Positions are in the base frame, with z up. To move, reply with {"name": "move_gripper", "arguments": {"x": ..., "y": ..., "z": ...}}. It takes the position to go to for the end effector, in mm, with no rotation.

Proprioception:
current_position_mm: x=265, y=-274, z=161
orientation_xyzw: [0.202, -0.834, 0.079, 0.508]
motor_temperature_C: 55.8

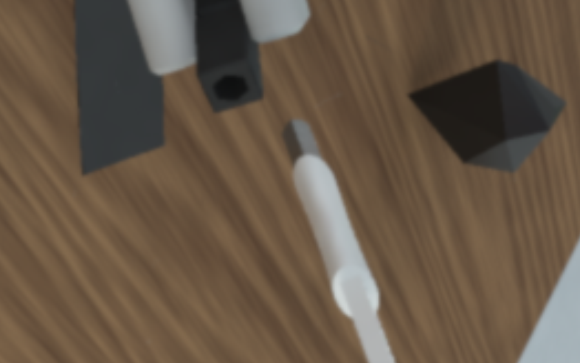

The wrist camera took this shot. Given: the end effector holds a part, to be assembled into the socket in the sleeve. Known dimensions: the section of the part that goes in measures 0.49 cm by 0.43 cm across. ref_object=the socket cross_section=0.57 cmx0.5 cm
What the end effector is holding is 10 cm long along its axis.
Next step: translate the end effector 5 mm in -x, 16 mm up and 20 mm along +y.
{"name": "move_gripper", "arguments": {"x": 260, "y": -254, "z": 177}}
